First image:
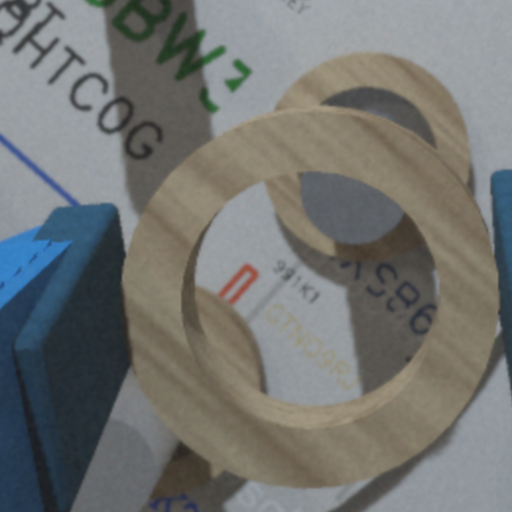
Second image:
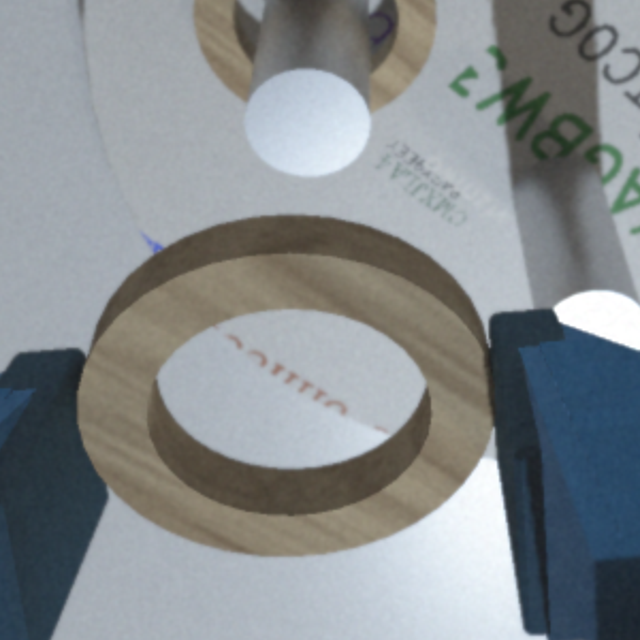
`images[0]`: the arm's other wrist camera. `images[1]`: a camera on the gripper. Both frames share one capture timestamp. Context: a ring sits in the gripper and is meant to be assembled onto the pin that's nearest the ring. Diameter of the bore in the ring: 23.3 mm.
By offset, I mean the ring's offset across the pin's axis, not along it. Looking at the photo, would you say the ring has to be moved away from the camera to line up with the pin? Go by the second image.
Yes
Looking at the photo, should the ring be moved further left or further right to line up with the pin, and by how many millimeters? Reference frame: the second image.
Further left, 0.6 mm
